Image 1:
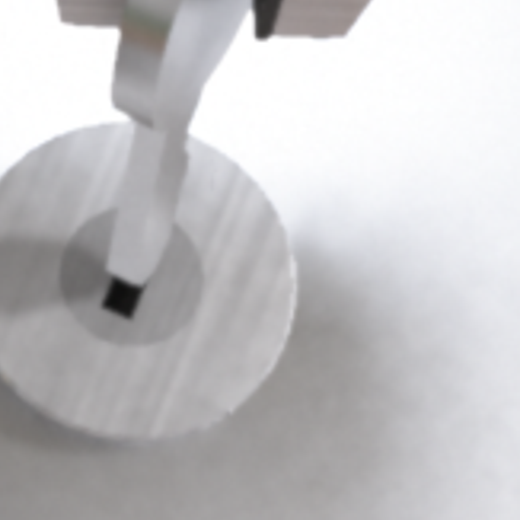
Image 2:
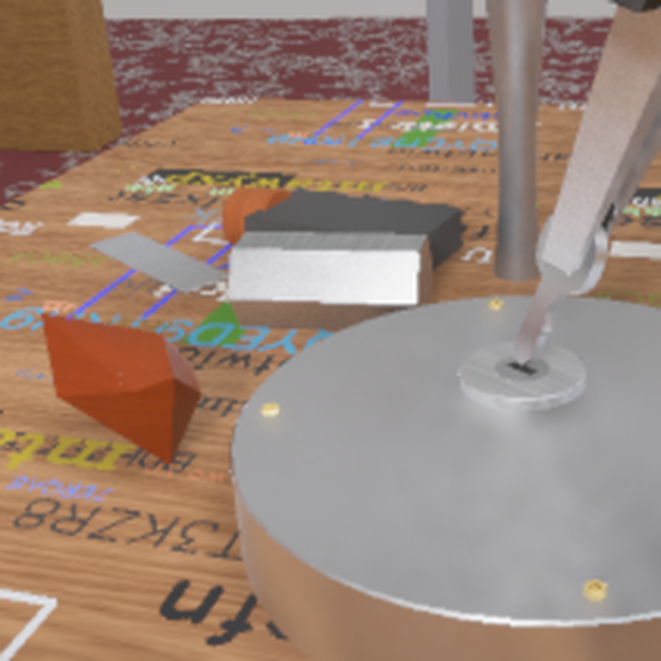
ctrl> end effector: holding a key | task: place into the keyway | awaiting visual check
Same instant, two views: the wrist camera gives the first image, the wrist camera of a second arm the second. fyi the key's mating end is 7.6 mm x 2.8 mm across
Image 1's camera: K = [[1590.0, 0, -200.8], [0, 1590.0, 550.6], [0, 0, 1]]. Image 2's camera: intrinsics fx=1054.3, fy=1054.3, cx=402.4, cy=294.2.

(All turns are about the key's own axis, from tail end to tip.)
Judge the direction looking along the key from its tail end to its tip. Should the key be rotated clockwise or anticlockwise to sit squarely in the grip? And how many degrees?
anticlockwise, 29°
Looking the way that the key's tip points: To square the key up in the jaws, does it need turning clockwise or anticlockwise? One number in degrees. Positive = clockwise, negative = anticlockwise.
-29
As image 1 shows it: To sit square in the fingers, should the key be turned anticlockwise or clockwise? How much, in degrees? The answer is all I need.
anticlockwise, 29°
